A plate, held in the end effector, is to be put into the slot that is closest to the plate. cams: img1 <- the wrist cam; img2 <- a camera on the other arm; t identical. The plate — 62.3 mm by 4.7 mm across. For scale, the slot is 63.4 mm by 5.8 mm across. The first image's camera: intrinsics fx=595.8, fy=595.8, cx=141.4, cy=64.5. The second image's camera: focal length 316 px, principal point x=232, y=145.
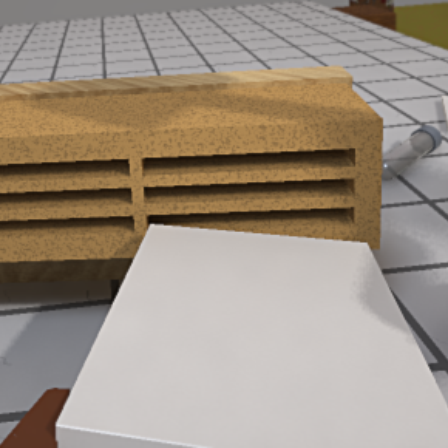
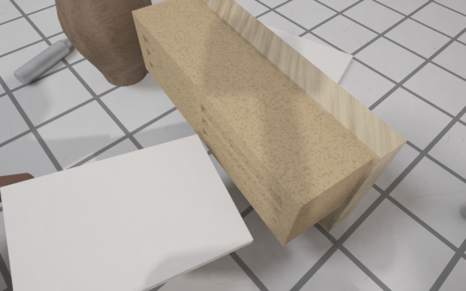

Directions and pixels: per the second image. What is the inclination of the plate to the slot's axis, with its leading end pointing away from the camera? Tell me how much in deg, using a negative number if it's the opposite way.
5
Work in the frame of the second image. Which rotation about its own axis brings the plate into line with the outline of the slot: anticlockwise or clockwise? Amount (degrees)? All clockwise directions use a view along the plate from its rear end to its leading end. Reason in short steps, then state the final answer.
Across its leading end, its midline runs from x=197, y=136 to x=252, y=241
Matched to the slot, that would run from x=196, y=139 to x=253, y=239
So it's rolled about 4° clockwise
=> 4 degrees anticlockwise
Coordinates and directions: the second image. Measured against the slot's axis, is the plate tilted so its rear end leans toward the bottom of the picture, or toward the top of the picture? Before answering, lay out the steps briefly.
Leading end at x=222, y=184
50 mm back along its center line: x=118, y=220
If it were straight, that would be at x=126, y=239
The difference has a component of 19.7 px toward the top of the picture
At about 2.32 px/mm, that's 19.7 / 2.32 = 8.5 mm
Its rear end leans asin(8.5 / 50) = 10° that way, so its leading end points toward the bottom of the picture
=> up
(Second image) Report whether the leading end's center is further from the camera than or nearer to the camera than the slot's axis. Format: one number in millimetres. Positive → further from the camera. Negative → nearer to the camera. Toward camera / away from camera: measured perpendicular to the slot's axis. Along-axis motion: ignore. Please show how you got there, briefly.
The second image: leading end at x=222, y=184, slot at x=235, y=172
The first image: leading end at x=254, y=240, slot at x=248, y=219
Let g be the gap along the axis, d the offset away from the second image's camera, and s the offset downward in the second image
s ≈ 1.5 mm
In the second image it looks 8.7 mm out along the axis: 0.95 g + 0.31 d = 8.7
In the first image it looks 0.3 mm across the axis (right is positive): -0.59 d + 0.81 s = 0.3
Solving: g = 8.7 mm, d = 1.6 mm
=> 1.6
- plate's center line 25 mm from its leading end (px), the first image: x=255, y=278
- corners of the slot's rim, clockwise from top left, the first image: x=145, y=215, x=354, y=207, x=354, y=224, x=146, y=232
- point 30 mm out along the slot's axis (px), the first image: x=262, y=276
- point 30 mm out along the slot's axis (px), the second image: x=182, y=203
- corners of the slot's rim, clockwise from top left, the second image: x=202, y=127, x=276, y=220, x=275, y=225, x=203, y=134
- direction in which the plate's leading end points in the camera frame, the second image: [0.87, -0.26, 0.41]
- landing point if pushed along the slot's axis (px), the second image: x=236, y=175
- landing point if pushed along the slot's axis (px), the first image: x=251, y=225
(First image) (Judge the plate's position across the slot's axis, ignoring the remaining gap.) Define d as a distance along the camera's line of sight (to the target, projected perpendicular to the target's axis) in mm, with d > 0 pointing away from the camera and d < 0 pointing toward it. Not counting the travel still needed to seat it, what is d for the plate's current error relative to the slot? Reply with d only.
2.2
